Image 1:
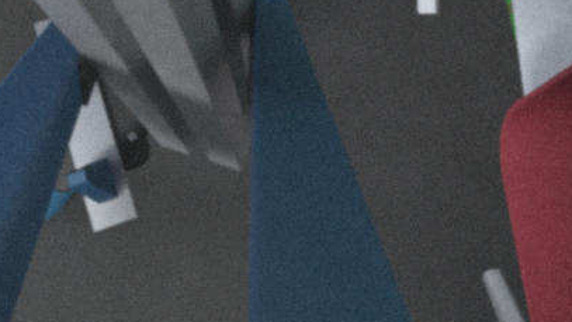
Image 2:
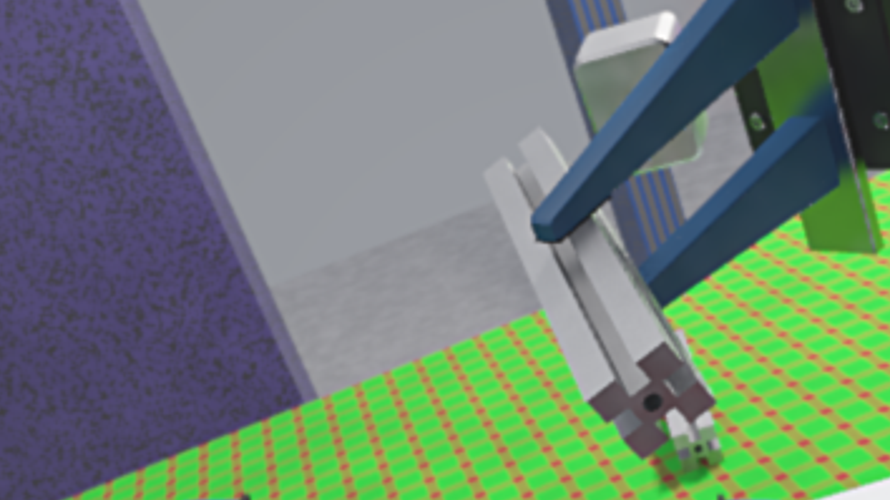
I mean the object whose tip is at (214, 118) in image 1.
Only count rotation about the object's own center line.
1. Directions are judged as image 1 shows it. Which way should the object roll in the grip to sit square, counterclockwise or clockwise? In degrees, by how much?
Counterclockwise, 18°

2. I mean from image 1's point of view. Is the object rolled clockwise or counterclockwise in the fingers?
Clockwise
